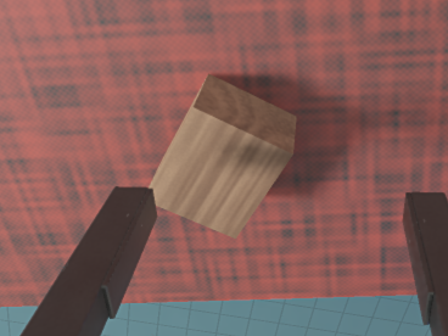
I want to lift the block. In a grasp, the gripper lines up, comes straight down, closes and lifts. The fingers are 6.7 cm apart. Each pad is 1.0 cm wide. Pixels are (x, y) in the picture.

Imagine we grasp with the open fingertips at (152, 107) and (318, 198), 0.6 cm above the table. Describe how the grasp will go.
It's held firmly, and lifts cleanly.
